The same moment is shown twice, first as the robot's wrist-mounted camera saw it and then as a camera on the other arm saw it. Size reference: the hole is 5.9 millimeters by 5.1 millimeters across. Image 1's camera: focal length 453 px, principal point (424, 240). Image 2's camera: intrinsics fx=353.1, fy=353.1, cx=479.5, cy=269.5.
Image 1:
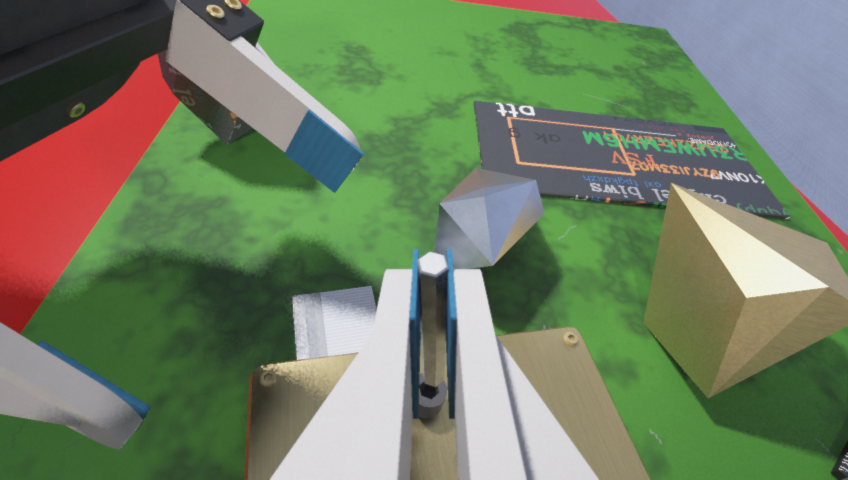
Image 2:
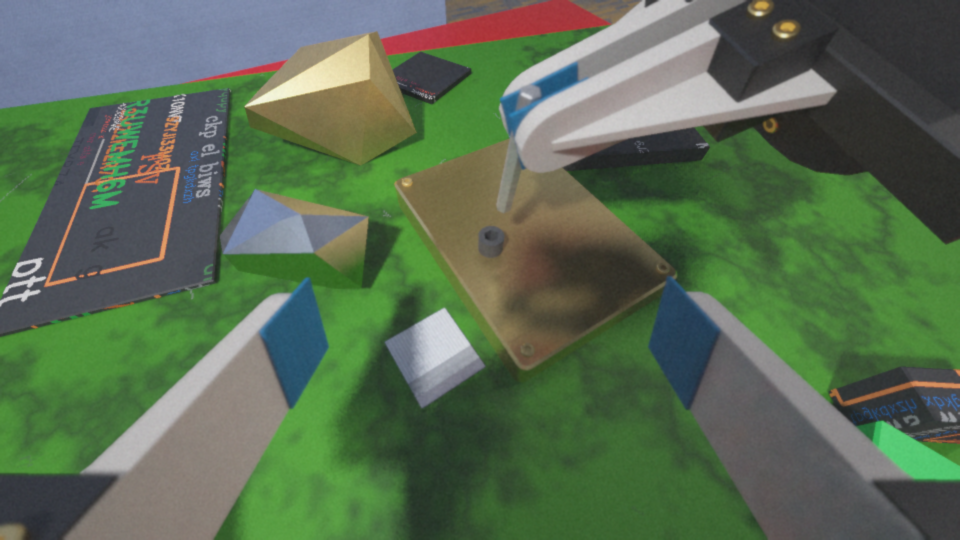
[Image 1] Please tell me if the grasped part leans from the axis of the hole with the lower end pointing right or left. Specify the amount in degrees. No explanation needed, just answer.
Right, 7°

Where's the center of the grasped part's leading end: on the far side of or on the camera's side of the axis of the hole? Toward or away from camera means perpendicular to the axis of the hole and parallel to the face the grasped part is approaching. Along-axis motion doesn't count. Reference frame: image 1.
Camera's side

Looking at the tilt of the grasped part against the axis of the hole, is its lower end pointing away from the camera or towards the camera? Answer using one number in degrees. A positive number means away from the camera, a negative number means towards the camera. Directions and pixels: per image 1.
3

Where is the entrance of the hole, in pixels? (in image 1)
(429, 389)

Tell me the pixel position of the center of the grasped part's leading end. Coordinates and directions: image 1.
(433, 376)

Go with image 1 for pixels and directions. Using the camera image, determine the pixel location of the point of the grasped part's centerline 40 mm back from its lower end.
(432, 281)

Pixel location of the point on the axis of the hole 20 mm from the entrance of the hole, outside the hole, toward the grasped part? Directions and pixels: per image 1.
(439, 354)

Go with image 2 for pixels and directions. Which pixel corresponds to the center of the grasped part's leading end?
(503, 207)

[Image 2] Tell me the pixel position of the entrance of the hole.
(491, 235)

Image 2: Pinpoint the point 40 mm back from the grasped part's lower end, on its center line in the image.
(526, 109)

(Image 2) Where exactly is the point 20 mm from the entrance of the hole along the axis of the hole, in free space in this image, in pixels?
(494, 197)

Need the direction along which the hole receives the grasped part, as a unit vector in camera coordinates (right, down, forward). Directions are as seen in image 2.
[-0.02, 0.57, 0.82]

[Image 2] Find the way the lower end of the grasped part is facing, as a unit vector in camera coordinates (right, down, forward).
[-0.09, 0.46, 0.88]

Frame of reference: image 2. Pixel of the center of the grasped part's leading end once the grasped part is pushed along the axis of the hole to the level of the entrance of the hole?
(500, 235)

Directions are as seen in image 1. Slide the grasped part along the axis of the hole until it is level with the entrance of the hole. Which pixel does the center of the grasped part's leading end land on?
(425, 401)
